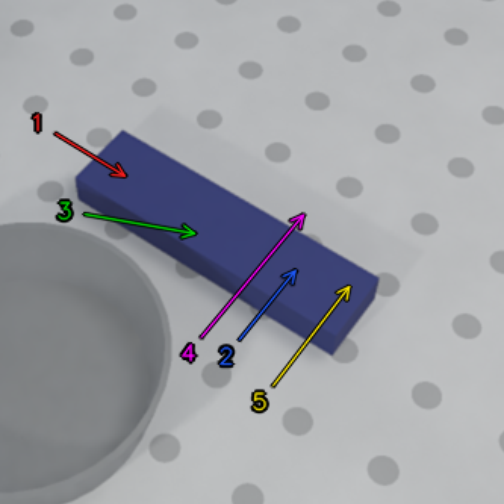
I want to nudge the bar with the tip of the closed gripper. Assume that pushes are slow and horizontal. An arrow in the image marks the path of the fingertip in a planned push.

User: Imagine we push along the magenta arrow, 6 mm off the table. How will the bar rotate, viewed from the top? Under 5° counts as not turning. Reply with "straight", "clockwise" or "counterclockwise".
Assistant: counterclockwise
